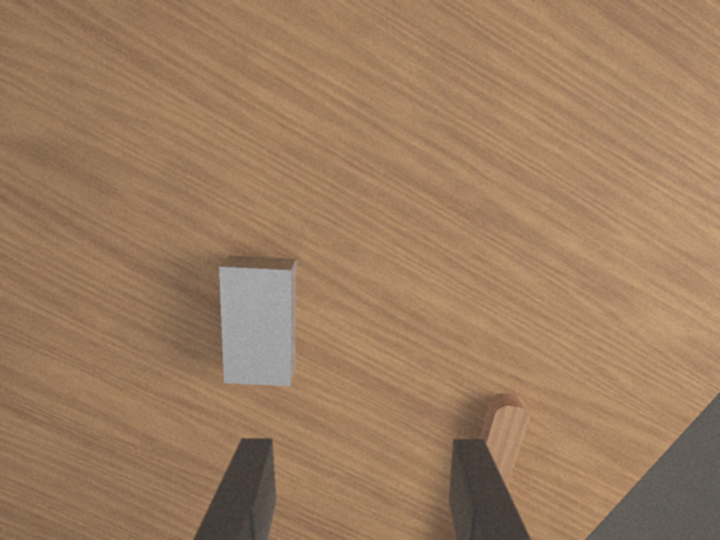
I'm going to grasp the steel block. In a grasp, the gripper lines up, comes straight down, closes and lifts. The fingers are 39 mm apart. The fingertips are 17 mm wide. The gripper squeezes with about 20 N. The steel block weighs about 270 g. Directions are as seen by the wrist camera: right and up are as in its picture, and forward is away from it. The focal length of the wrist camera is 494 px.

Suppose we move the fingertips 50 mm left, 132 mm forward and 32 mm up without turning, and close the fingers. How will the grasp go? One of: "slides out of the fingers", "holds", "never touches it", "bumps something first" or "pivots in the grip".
holds

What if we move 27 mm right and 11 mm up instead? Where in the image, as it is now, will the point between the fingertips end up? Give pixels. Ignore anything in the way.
[485, 422]

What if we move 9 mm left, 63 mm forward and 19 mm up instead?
[335, 342]
